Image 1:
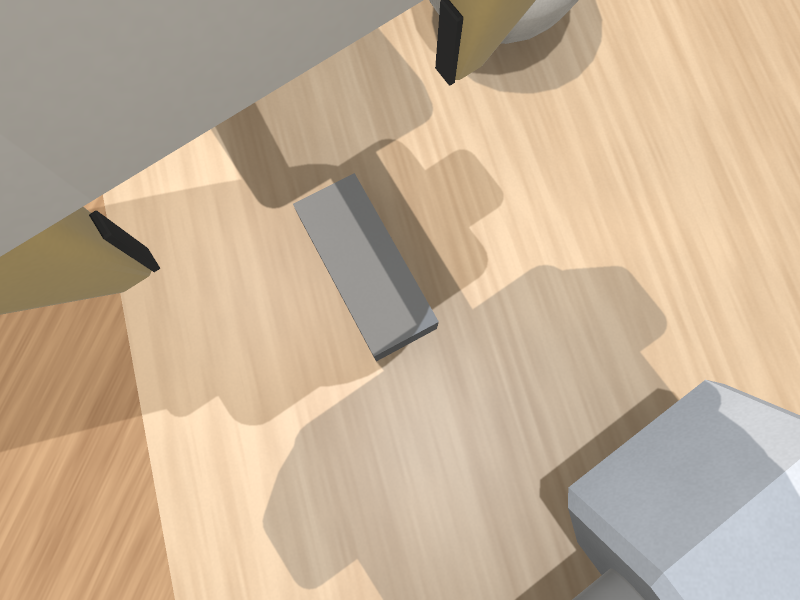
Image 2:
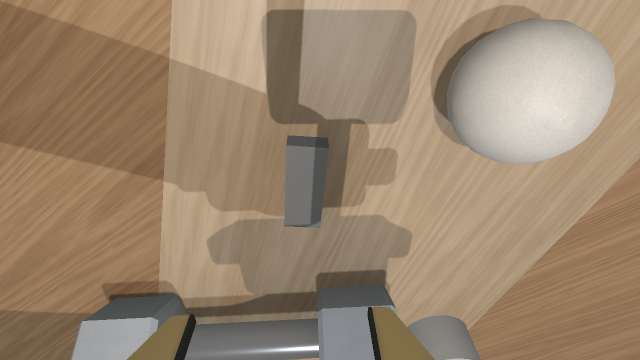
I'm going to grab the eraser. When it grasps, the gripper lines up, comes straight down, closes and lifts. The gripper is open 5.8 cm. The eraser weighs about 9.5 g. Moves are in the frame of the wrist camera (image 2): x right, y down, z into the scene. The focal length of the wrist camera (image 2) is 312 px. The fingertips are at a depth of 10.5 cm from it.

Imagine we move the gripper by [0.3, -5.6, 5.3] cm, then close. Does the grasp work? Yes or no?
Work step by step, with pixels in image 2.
Open fingertips: [243, 160] and [357, 156]
Their height above the table: 0.7 cm
Way in: clear.
The fingers overlap it by 0.4 cm from their tips.
Width at the pads: 2.0 cm
Once gripped, the pads press on it head-on.
Weight: about 9.5 g
Center of mass: [304, 184], 1.7 cm horizontally from the middle of where it's gripped
The pads can hold that.
Answer: Yes
